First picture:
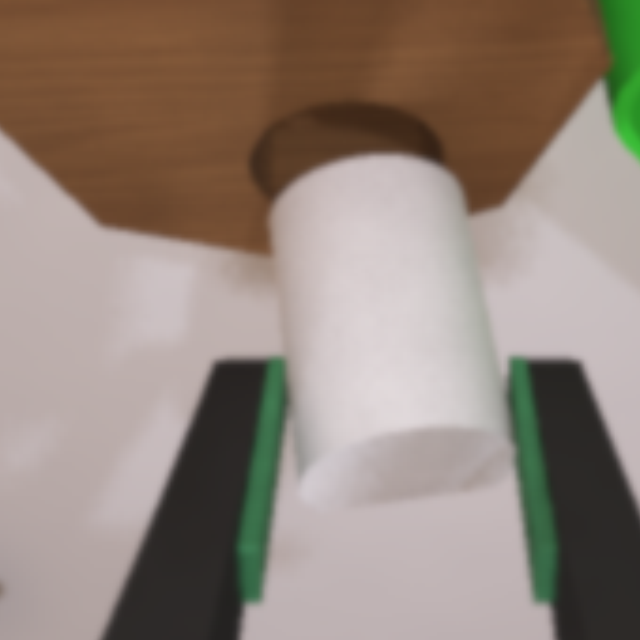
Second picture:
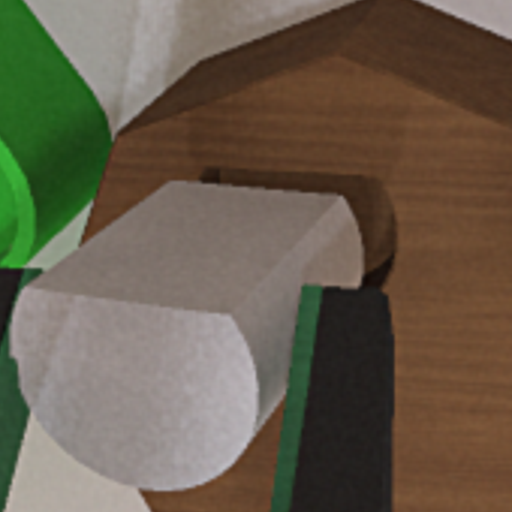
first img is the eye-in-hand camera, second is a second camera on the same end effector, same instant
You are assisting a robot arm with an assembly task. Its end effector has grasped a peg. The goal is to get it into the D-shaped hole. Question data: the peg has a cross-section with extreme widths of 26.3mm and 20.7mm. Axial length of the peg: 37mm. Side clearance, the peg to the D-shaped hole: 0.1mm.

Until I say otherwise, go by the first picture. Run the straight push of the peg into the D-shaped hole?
Not yet. Tilt the peg's back end 4.7 degrees to the left and 2.5 degrees nearer to the camera, pivoting on its leading end. Shift the peg 2.3 mm to the left and 0.7 mm nearer to the camera. Then slide it straight in.
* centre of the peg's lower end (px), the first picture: (367, 214)
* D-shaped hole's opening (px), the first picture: (347, 167)
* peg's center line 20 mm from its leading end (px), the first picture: (388, 345)
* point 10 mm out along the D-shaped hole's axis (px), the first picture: (350, 226)
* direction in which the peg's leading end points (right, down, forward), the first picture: [-0.15, -0.81, 0.56]
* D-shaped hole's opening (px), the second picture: (291, 229)
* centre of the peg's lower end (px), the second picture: (257, 247)
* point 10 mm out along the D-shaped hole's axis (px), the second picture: (271, 260)
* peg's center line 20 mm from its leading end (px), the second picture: (195, 307)
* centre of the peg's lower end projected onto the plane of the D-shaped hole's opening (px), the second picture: (273, 223)
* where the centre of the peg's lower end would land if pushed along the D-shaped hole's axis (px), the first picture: (364, 169)
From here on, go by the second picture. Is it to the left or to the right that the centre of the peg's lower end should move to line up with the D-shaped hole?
right
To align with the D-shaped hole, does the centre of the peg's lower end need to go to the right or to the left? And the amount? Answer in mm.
2.3 mm right
